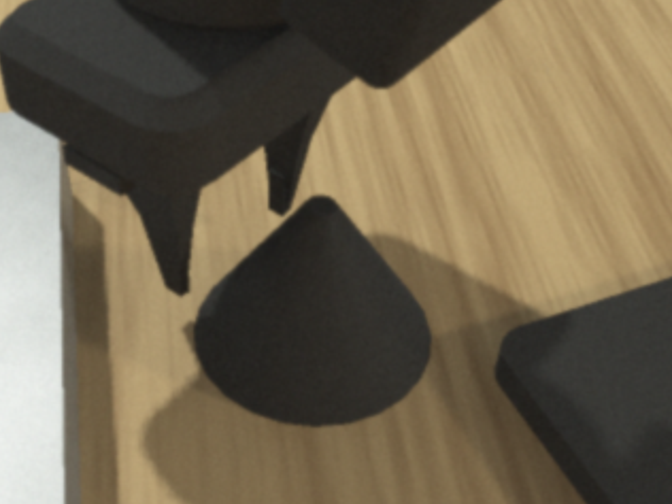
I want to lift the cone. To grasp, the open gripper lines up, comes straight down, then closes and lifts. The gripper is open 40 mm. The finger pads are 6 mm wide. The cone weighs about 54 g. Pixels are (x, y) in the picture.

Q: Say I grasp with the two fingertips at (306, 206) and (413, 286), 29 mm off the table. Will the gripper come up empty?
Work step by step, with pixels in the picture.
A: Way in: clear.
The fingers overlap it by 11 mm from their tips.
They meet a corner or a slope.
That's too steep for friction to hold.
Answer: Yes
